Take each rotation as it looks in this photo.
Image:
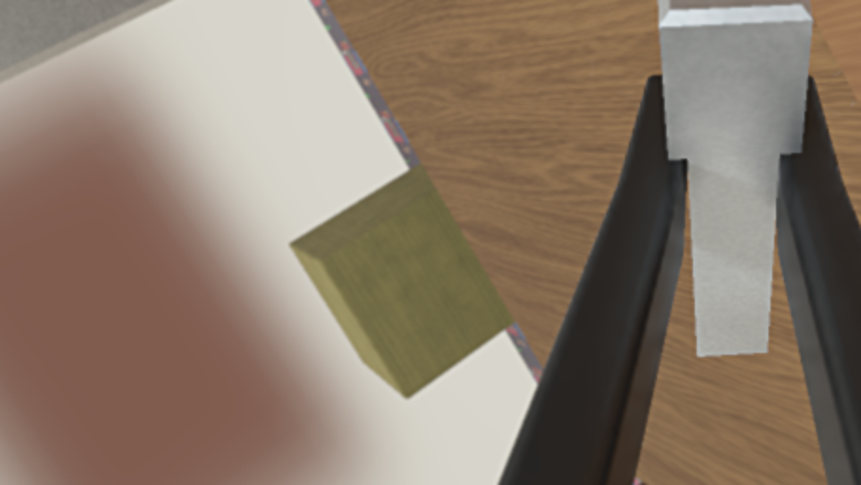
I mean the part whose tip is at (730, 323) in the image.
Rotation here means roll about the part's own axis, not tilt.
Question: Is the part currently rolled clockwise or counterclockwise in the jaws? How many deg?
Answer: 4° counterclockwise
